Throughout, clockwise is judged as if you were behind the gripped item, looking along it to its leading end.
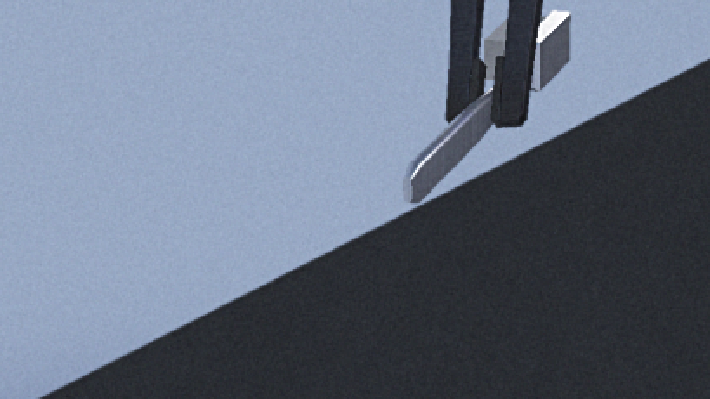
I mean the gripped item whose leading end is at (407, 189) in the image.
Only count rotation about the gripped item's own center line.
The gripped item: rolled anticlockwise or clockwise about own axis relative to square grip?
Anticlockwise
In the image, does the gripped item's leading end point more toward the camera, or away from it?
Toward
